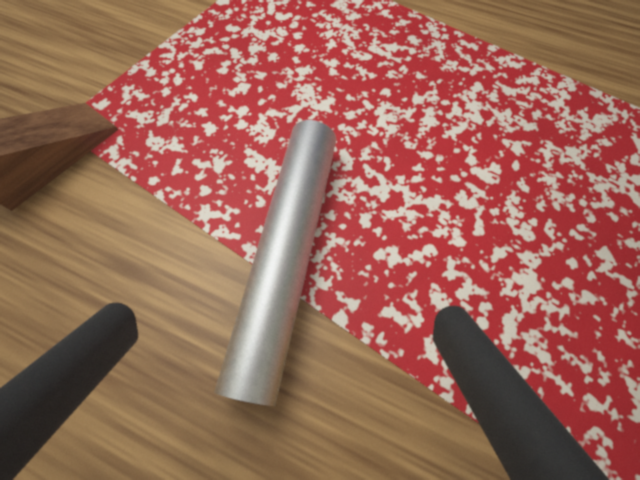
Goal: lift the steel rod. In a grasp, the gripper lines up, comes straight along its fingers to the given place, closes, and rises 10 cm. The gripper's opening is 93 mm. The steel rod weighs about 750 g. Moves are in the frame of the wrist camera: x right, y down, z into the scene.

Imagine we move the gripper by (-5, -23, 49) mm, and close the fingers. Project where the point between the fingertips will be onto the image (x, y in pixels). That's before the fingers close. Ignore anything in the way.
(284, 247)

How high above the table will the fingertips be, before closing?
39 mm

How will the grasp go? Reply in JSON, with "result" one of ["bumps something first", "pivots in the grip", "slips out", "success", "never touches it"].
{"result": "never touches it"}

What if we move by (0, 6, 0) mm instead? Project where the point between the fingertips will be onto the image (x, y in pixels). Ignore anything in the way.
(286, 341)

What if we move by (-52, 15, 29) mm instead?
(165, 343)

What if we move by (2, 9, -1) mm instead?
(292, 352)

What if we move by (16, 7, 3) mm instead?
(334, 341)

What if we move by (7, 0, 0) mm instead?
(306, 323)

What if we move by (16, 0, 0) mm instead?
(335, 323)

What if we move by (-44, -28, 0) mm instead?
(149, 236)
